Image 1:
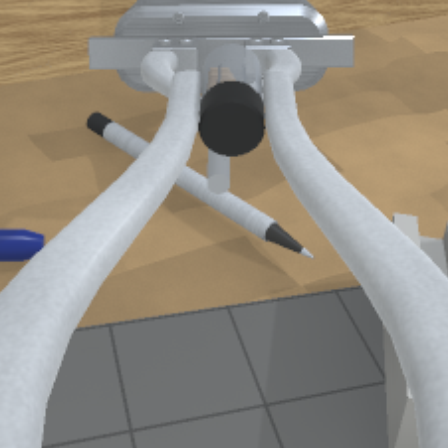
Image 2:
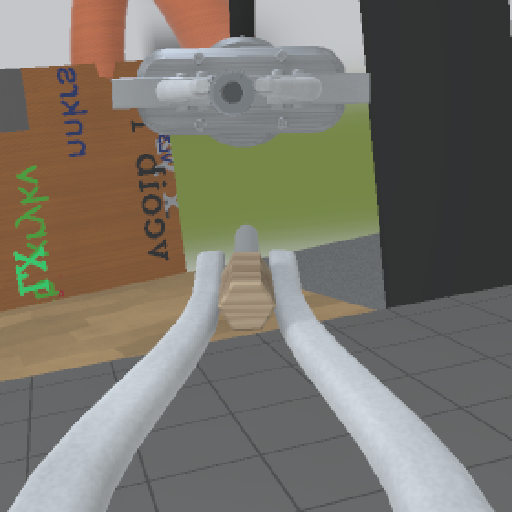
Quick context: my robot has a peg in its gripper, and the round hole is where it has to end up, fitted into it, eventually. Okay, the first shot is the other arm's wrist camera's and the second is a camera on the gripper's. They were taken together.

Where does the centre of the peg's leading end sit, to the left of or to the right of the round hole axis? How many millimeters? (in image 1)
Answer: 2.4 mm left

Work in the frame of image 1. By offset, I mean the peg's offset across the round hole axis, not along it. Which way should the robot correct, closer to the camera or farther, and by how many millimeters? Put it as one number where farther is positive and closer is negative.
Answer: -34.9 mm

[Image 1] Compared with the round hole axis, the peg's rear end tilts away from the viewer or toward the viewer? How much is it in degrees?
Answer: 1° away

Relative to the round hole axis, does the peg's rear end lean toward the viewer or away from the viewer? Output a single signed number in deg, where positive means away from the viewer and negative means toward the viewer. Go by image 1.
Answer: +1
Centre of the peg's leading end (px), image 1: (218, 184)
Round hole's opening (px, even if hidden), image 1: (232, 70)
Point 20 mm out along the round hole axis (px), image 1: (232, 32)
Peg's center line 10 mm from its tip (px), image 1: (218, 161)
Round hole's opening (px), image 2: (231, 92)
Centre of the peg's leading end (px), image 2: (246, 235)
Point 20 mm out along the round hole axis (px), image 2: (229, 91)
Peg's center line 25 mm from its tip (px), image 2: (246, 259)
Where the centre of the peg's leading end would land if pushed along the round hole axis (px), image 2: (246, 227)
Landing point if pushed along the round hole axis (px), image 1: (217, 212)

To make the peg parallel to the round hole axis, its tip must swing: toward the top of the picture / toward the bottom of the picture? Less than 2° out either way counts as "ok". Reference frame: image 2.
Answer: ok
